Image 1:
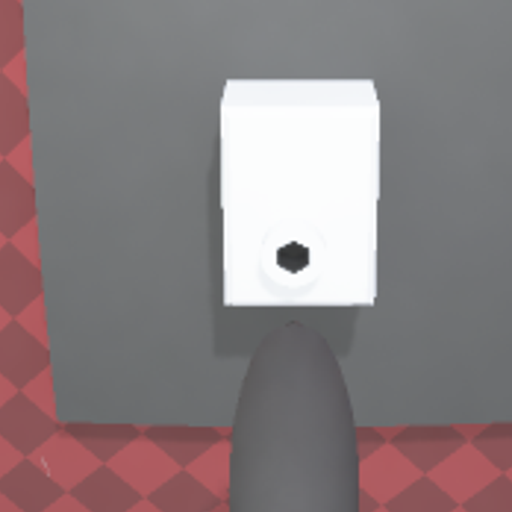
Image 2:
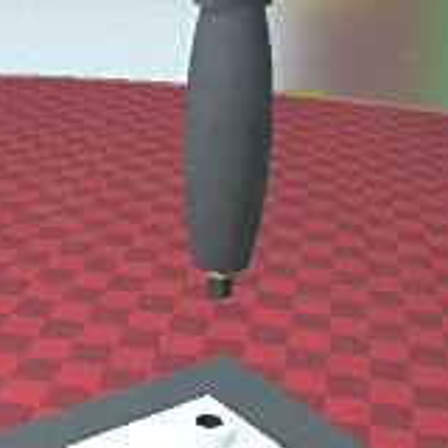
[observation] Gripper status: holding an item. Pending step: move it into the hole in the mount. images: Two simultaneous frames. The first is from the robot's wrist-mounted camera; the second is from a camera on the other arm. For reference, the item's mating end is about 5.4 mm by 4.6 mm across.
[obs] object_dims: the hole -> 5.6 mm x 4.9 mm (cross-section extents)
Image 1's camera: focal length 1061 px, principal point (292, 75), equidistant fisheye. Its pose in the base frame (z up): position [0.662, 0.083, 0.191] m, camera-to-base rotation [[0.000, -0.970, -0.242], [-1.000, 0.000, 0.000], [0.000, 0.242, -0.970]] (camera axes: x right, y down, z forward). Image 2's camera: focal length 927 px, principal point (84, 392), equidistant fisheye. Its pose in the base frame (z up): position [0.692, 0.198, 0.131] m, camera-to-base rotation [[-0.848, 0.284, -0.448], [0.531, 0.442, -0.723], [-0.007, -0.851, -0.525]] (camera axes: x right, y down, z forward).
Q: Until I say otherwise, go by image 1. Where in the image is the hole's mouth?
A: (293, 257)
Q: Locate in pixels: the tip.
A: (293, 336)
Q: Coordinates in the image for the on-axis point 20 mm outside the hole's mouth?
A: (293, 312)
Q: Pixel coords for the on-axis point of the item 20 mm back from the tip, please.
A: (293, 411)
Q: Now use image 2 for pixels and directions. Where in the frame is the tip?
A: (218, 293)
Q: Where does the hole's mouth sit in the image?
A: (209, 420)
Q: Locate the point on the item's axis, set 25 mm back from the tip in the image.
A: (226, 161)
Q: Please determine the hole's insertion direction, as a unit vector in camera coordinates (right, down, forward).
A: [0.01, 0.85, 0.53]
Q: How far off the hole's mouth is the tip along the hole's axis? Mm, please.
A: 27.5 mm
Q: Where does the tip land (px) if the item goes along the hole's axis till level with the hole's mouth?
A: (209, 420)
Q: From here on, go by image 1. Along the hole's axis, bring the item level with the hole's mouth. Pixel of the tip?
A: (293, 257)
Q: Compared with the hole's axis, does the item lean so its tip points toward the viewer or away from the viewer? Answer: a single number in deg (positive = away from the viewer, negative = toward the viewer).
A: 0
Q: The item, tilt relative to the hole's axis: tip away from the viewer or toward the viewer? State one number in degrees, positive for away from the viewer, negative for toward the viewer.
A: 0
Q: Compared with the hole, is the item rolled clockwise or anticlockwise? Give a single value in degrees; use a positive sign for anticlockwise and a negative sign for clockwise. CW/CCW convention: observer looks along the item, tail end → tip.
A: 0
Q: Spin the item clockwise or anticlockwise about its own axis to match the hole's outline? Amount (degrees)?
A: 0°
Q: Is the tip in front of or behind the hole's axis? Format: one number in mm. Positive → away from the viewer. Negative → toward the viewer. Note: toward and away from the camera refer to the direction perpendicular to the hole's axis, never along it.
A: 0.0
